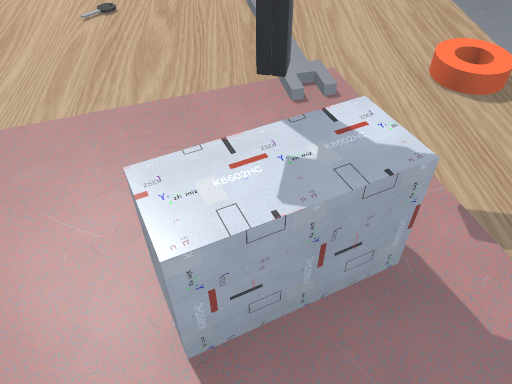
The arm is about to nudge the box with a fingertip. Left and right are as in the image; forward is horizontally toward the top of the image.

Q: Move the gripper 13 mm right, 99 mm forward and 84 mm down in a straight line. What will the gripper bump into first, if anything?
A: Nothing
